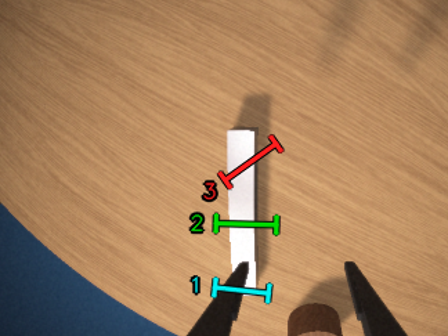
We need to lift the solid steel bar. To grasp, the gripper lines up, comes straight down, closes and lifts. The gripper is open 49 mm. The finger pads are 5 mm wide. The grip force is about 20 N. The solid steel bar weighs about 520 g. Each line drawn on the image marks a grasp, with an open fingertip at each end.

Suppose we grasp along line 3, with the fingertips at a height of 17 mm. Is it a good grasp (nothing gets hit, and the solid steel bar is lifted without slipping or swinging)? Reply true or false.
false
